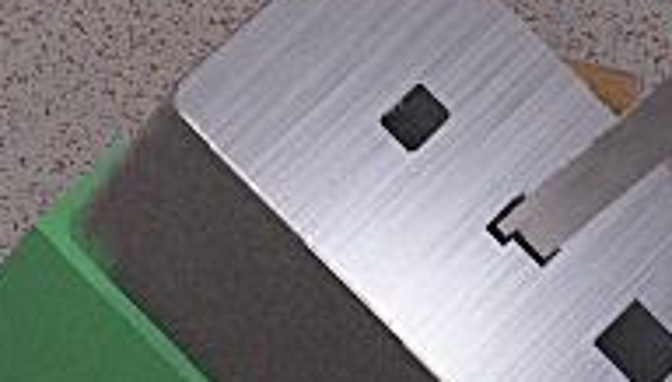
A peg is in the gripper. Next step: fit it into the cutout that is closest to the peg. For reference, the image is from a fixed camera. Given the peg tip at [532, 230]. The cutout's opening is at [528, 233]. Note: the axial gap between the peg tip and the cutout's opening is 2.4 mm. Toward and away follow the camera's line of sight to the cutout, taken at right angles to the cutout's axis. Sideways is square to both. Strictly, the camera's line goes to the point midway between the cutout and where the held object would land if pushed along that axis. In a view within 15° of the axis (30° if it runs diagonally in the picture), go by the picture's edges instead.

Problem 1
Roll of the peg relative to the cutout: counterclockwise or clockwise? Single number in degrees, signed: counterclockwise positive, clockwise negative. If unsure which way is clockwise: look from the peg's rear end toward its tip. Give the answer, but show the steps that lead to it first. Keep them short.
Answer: Across its tip, its midline runs from [512, 209] to [551, 251]
Matched to the cutout, that would run from [512, 209] to [551, 251]
So it's rolled about 0°
Final answer: 0
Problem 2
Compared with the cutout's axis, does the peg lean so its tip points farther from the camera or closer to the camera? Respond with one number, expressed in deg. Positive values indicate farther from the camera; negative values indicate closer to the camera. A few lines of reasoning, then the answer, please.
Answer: Tip at [532, 230]
30 mm back along its center line: [636, 143]
If it were straight, that would be at [630, 136]
The difference has a component of 0.5 px farther from the camera
At about 5.68 px/mm, that's 0.5 / 5.68 = 0.1 mm
Its rear end leans asin(0.1 / 30) = 0° that way
Final answer: 0
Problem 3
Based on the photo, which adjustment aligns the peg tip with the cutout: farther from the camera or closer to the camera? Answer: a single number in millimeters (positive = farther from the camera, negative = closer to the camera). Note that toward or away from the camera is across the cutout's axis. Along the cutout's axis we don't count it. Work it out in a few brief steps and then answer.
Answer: Tip at [532, 230], cutout at [528, 233]
Gap along the axis ≈ 2.4 mm
Pushed straight in, it lands at [524, 237]
Its miss has a component of 5.6 px closer to the camera
Scale that way ≈ 5.5 px/mm
Offset = 5.6 / 5.5 = 1.0 mm
Final answer: 1.0
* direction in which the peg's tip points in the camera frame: [-0.34, 0.29, 0.90]
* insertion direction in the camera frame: [-0.31, 0.32, 0.90]
